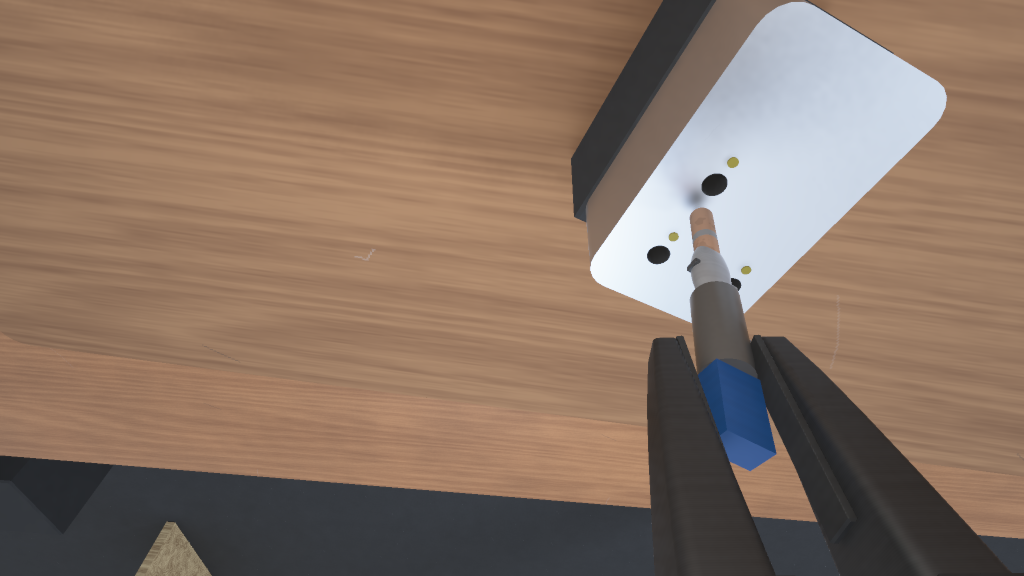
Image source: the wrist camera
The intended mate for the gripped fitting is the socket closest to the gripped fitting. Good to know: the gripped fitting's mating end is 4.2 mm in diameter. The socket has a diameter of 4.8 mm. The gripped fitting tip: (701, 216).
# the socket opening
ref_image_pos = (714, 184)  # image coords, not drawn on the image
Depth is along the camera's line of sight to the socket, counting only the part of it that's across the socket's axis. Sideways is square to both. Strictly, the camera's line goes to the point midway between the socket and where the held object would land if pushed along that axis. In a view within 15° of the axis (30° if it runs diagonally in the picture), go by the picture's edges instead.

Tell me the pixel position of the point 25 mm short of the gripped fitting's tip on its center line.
(714, 298)

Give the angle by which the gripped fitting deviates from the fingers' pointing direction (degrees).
11

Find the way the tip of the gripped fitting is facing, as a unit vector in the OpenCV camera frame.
[0.19, -0.61, 0.77]

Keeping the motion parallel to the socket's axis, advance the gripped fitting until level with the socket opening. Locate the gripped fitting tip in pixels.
(697, 208)

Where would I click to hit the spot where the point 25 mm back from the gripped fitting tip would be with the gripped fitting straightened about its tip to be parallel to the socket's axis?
(735, 301)

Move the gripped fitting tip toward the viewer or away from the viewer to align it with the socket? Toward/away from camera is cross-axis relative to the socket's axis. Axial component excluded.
toward

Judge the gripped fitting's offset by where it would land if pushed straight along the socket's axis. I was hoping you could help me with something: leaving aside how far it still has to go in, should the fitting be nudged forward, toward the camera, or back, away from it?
forward

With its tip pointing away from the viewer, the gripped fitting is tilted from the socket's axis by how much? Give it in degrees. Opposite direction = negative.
4

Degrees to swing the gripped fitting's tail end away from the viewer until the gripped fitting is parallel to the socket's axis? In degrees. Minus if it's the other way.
4

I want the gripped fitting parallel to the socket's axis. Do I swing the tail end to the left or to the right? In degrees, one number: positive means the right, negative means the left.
6

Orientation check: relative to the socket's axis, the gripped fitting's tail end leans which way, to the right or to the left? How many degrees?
6° left
